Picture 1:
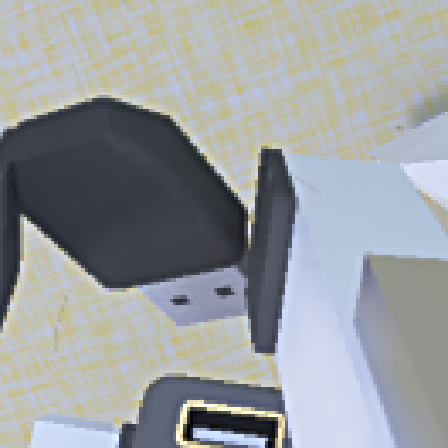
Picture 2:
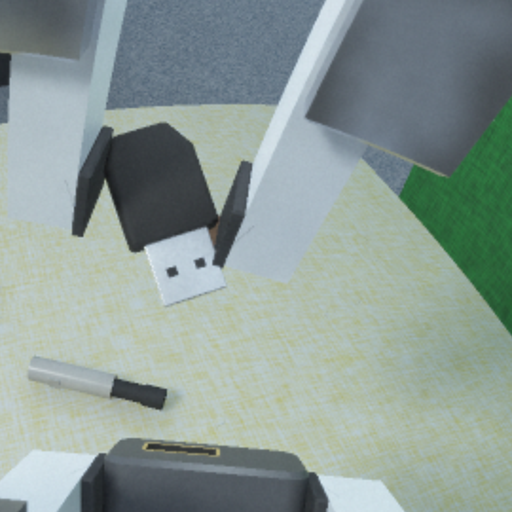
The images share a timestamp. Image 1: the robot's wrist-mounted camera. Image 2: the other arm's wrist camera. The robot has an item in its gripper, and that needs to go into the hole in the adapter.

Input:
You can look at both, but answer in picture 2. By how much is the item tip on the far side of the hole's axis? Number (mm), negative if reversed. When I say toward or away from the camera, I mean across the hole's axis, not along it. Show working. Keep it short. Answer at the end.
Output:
Picture 2: tip at x=195, y=297, hole at x=181, y=449
Picture 1: tip at x=226, y=301, hole at x=230, y=429
Let g be the gap along the axis, d the offset away from picture 2's camera, and s the offset to the right in picture 2
s ≈ 0.0 mm
In picture 2 it looks 28.1 mm out along the axis: 0.97 g + 0.22 d = 28.1
In picture 1 it looks 14.3 mm out along the axis: 0.32 g + 0.92 d - 0.23 s = 14.3
Solving: g = 27.6 mm, d = 5.9 mm
Final answer: 5.9
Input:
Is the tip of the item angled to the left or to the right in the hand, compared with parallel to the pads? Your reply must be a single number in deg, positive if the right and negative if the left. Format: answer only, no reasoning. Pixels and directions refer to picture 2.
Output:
33
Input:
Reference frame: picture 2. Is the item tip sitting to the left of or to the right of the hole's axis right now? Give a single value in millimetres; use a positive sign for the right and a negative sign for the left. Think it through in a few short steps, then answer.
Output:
Tip at x=195, y=297, hole at x=181, y=449
Gap along the axis ≈ 27.5 mm
Pushed straight in, it lands at x=182, y=442
Its miss has a component of 0.1 px to the right
Scale that way ≈ 5.37 px/mm
Offset = 0.1 / 5.37 = 0.0 mm
Final answer: 0.0
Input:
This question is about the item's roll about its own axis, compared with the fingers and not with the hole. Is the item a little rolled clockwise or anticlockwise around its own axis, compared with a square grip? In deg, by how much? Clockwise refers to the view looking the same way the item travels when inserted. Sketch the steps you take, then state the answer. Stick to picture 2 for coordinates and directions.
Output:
Across its tip, its midline runs from x=164, y=308 to x=225, y=288
Square in the fingers, that would run from x=164, y=307 to x=225, y=288
So it's rolled about 1° clockwise
Final answer: 1° clockwise
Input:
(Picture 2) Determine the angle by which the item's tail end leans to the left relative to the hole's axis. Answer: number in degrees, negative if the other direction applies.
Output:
24
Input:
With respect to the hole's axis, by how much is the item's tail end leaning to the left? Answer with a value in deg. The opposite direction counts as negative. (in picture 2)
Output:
24
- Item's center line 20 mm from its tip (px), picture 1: x=137, y=210
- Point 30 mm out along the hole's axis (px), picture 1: x=218, y=341
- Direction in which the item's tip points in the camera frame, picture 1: [0.48, 0.51, 0.71]
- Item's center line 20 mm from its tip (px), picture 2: x=161, y=198
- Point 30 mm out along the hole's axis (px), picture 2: x=196, y=282
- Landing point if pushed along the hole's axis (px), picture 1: x=236, y=388
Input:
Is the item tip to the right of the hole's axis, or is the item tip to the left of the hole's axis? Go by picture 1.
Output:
Right
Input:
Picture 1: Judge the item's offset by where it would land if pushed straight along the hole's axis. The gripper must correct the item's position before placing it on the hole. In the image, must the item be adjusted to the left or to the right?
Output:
To the left
